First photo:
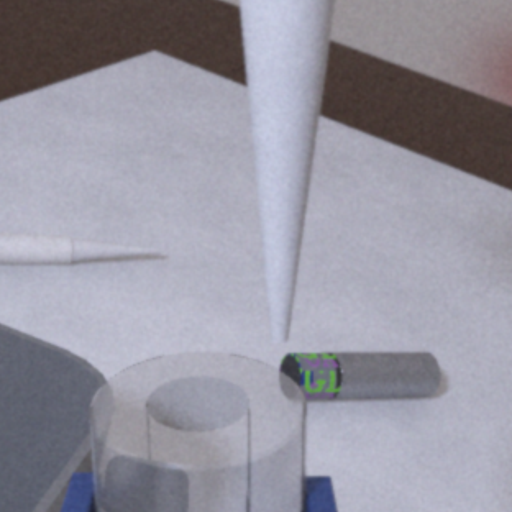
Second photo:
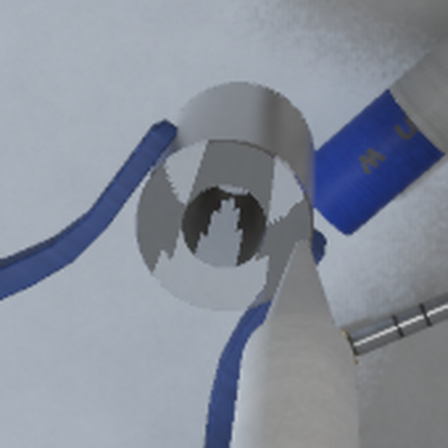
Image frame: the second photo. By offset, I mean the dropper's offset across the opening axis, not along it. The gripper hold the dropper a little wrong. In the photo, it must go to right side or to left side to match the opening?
Left side
